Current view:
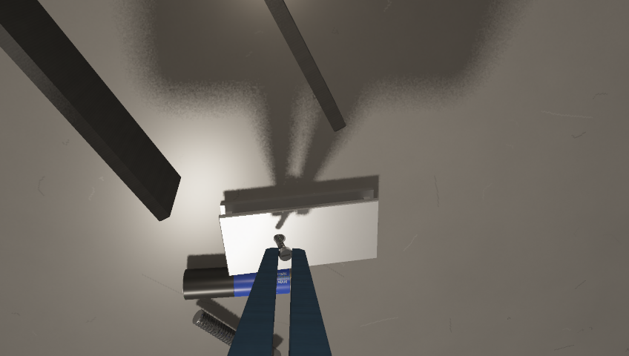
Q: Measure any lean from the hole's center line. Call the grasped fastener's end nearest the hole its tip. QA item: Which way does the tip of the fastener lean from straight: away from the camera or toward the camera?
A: The tip leans 7.1° away from the camera.

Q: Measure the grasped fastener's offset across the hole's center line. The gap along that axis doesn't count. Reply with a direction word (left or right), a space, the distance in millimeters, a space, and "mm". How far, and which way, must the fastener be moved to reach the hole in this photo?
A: right 1 mm

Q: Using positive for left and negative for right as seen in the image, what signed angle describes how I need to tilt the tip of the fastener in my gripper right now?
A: -11.1°

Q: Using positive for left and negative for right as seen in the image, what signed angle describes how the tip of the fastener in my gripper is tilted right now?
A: 11.1°

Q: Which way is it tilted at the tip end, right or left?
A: left

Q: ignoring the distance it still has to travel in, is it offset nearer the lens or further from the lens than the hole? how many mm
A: nearer the lens, 4 mm

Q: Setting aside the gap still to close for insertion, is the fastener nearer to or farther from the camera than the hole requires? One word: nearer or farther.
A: nearer
